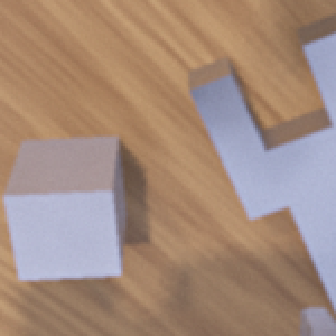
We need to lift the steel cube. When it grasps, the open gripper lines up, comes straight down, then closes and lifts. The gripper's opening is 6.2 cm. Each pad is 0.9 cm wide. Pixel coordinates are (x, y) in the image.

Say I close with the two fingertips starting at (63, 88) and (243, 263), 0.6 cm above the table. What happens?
It slips out as the fingers close.
